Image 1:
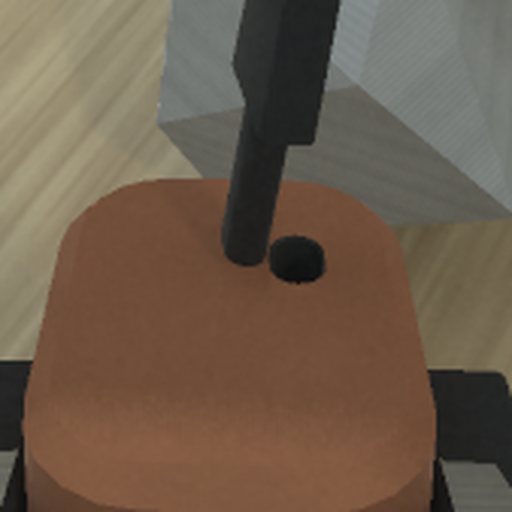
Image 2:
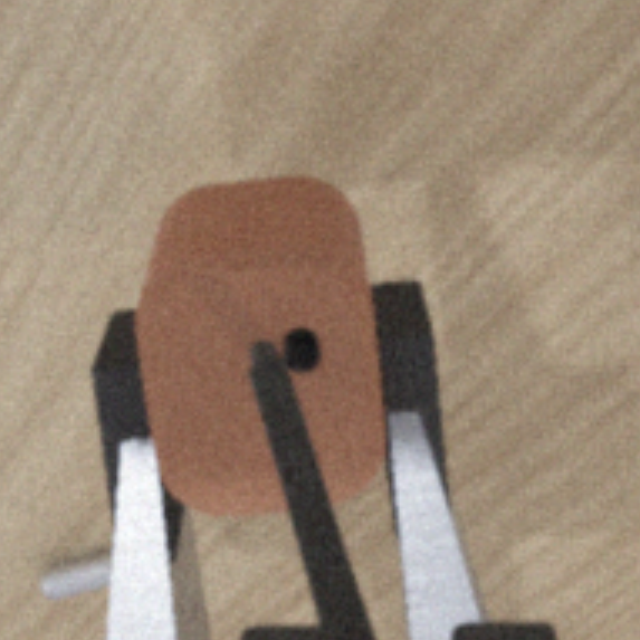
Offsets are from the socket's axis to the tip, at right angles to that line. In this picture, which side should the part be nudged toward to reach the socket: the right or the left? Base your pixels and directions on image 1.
It should be nudged toward the right.

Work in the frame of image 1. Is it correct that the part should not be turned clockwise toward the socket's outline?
No

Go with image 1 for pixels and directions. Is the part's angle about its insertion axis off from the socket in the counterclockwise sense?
Yes.

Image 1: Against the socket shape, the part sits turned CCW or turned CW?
CCW

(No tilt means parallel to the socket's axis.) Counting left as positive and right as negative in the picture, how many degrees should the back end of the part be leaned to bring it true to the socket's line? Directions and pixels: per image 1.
9°

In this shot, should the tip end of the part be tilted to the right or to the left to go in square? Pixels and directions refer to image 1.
It should be tilted to the right.

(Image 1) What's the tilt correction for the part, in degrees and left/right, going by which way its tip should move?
9° right
